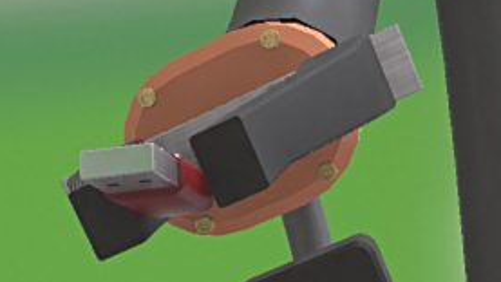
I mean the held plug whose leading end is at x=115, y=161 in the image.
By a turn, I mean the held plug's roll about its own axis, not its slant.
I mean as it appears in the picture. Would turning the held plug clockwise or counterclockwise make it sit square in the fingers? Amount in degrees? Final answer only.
counterclockwise, 17 deg

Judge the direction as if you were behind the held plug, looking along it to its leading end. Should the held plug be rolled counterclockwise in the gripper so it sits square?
no

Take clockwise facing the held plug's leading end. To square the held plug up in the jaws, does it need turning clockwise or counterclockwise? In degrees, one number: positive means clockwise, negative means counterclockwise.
-17

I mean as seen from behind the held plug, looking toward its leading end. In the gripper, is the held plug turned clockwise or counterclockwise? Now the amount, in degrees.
counterclockwise, 17 deg
